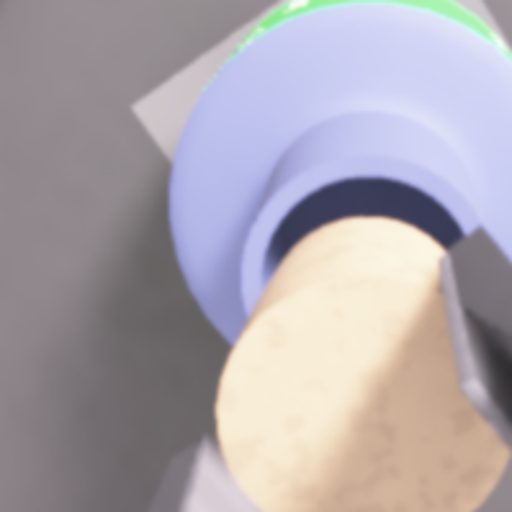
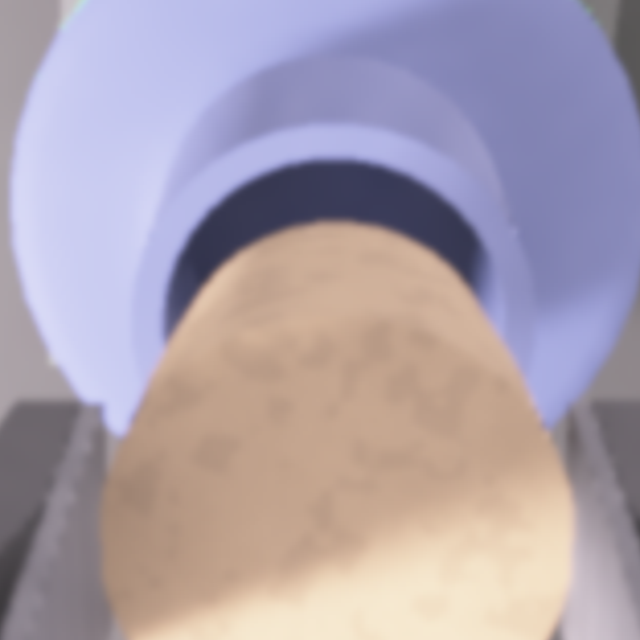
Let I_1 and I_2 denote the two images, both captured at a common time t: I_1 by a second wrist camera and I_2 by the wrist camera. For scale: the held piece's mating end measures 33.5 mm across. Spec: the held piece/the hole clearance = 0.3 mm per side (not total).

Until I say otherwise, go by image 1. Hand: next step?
It's lined up and straight, so push it straight in.
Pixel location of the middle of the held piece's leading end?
(367, 316)
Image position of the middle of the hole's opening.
(368, 282)
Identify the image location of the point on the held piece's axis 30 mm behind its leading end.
(367, 389)
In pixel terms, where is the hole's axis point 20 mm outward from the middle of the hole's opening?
(368, 321)
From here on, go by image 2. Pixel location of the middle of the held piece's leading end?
(336, 380)
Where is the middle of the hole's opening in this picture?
(333, 327)
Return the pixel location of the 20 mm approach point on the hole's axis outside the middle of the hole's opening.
(334, 389)
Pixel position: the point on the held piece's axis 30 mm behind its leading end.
(336, 497)
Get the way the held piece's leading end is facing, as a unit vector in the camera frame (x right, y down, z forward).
[0.00, -0.37, 0.93]
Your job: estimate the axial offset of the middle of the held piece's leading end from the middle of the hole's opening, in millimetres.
17.3 mm
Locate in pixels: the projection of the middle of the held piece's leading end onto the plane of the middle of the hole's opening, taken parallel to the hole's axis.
(335, 327)
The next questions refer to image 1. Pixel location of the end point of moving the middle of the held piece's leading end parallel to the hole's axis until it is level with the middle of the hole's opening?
(367, 283)
